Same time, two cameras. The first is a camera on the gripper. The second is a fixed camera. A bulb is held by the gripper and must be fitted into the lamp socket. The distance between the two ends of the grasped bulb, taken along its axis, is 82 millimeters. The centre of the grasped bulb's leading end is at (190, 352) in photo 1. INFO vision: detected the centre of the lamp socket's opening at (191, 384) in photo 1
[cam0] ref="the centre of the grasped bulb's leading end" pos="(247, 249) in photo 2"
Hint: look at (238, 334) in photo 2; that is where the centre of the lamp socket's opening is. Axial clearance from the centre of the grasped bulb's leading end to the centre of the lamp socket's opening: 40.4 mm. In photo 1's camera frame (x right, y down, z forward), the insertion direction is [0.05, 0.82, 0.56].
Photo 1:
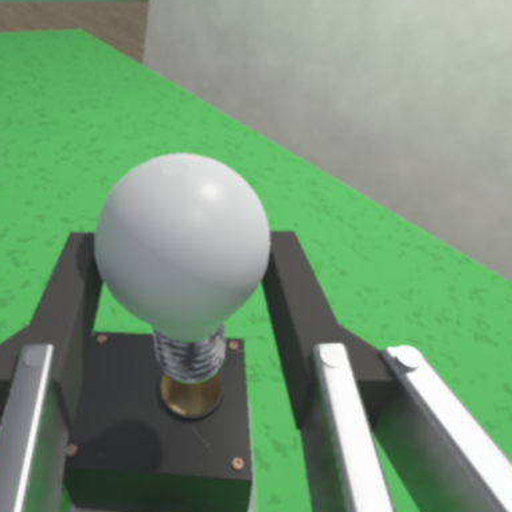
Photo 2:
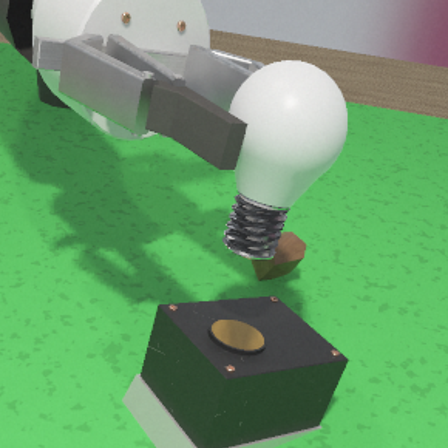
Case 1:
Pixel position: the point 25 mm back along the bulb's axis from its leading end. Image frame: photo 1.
(187, 309)

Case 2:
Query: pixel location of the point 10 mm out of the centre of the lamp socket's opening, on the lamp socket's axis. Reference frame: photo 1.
(190, 372)

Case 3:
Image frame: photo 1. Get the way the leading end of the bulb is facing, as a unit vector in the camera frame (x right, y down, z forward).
[0.08, 0.81, 0.58]

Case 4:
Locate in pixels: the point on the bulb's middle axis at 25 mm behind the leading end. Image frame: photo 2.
(264, 197)

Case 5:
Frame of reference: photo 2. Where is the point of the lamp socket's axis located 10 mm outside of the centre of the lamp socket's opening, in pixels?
(244, 316)

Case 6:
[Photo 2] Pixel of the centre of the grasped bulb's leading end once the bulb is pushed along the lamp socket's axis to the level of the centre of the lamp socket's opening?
(224, 322)

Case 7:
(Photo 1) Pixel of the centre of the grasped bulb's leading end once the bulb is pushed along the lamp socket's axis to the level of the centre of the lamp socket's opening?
(192, 408)

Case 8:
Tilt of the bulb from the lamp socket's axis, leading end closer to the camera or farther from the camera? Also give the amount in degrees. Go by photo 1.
1° farther

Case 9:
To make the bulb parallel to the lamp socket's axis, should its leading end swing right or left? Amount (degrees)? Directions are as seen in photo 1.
2° left

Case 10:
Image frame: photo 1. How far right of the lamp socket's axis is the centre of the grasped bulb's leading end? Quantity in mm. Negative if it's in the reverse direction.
0.3

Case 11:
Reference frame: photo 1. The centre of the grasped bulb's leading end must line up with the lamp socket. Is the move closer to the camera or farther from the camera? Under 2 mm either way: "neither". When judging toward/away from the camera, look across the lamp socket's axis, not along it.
farther

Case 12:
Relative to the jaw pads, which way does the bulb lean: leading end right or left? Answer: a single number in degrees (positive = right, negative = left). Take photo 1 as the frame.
3
